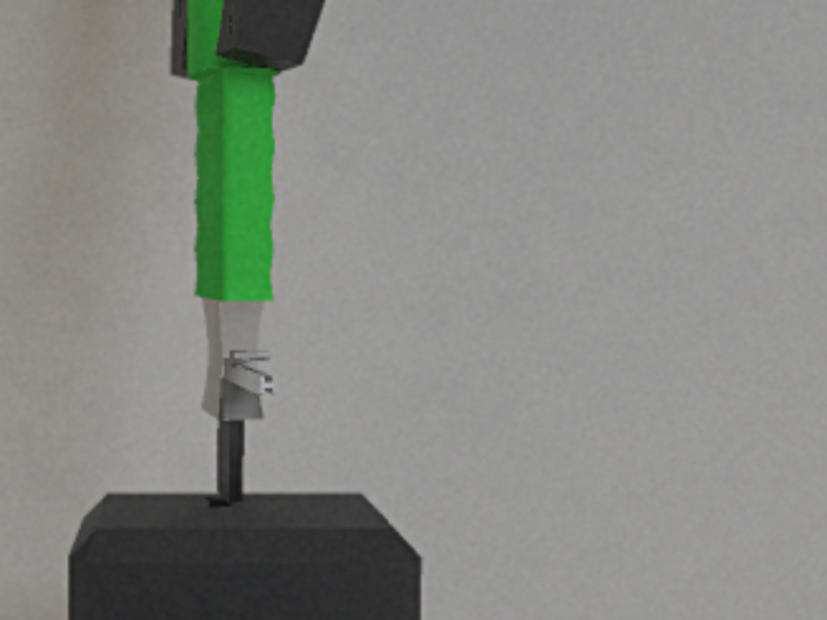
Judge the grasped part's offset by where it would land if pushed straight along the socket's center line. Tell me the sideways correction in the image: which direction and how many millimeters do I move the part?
Left, 1.1 mm
